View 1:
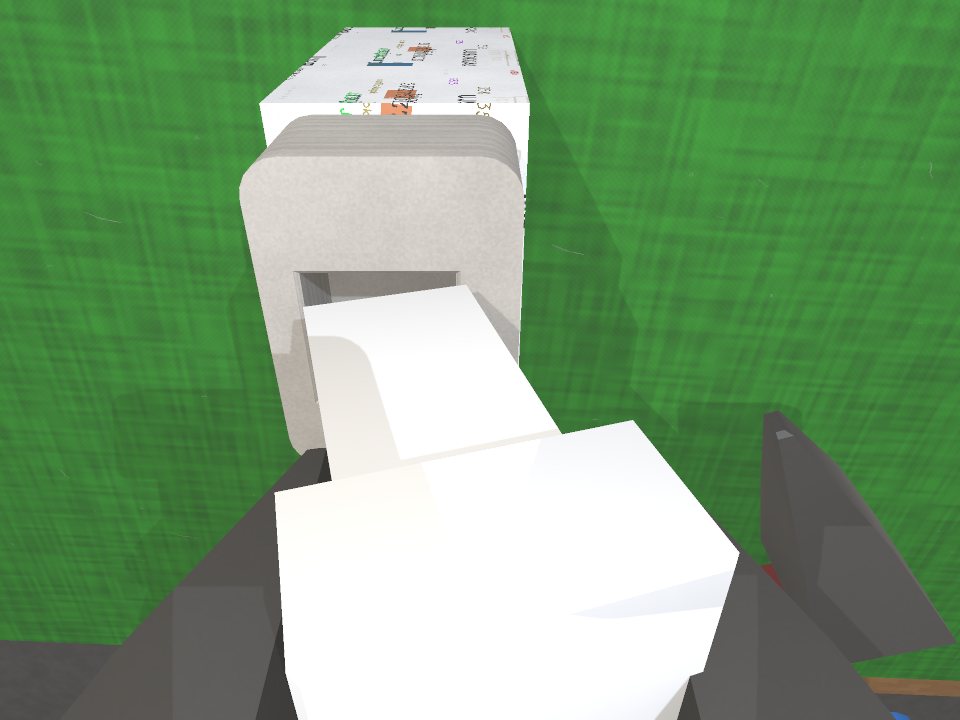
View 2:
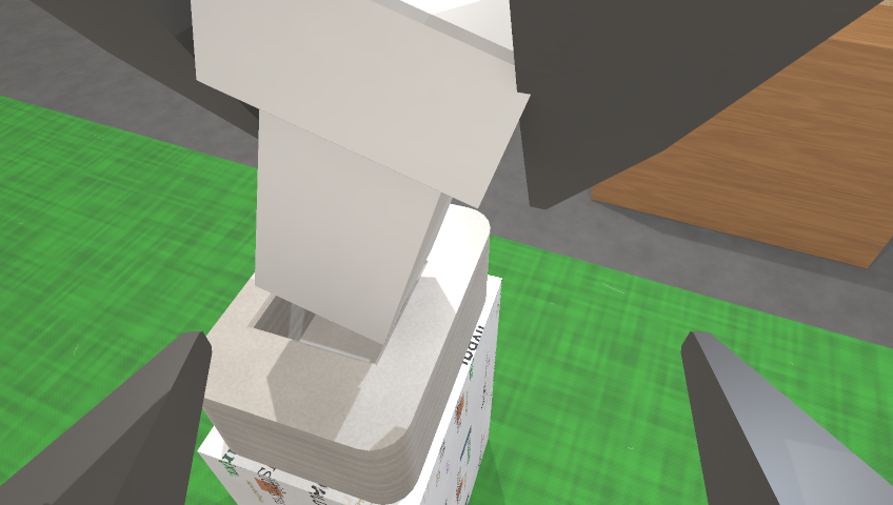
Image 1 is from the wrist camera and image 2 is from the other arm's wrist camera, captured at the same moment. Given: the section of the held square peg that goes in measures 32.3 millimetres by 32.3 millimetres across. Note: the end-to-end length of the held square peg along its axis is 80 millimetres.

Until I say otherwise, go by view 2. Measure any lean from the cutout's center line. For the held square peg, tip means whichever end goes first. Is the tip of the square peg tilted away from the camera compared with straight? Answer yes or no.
yes
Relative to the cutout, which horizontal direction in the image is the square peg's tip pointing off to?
Left
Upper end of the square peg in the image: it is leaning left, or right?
right
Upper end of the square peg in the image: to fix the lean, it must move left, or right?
left
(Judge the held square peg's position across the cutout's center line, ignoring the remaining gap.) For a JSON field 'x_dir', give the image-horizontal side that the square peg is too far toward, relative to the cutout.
right
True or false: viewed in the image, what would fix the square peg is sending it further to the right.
False
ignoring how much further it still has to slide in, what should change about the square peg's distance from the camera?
make it farther
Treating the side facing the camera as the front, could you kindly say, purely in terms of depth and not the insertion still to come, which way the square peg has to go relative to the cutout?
Toward the back
